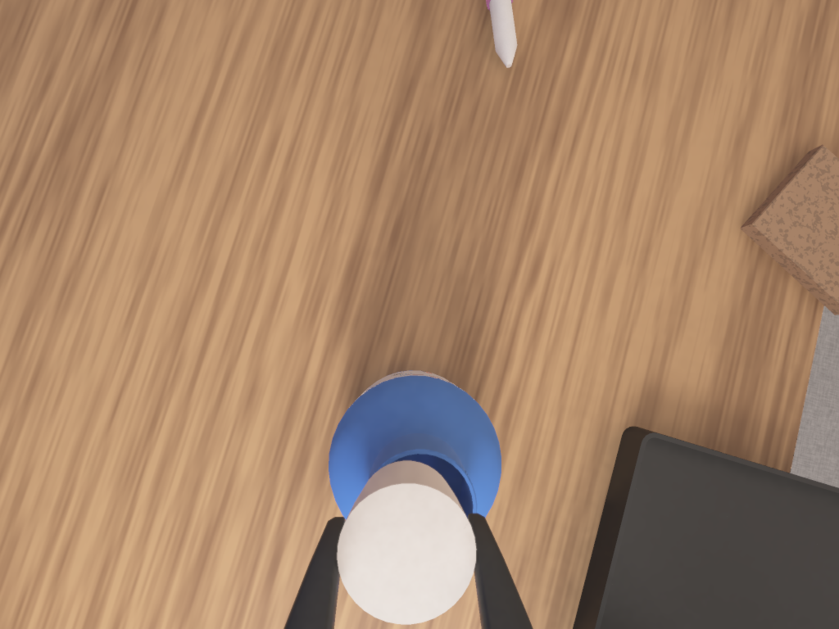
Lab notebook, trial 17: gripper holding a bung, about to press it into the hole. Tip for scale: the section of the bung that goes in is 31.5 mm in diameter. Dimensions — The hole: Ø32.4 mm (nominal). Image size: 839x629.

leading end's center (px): [406, 508]
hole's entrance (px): [420, 508]
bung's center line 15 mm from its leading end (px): [406, 531]
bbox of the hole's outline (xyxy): [367, 454, 472, 563]
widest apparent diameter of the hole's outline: 110 px
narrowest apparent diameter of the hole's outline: 105 px
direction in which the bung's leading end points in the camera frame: [-0.03, 0.03, 1.00]
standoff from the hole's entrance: 2 mm
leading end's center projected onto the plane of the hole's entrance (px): [406, 506]
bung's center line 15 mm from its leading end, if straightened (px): [406, 528]
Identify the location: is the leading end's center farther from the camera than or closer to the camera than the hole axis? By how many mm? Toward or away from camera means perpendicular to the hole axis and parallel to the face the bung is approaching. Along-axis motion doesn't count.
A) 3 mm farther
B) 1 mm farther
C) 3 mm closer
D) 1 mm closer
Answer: D
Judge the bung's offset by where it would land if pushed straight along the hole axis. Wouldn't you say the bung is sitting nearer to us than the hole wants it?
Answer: Yes
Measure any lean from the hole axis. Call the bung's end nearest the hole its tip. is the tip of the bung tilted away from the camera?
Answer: no
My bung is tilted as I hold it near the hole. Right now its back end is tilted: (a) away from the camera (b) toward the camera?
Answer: a
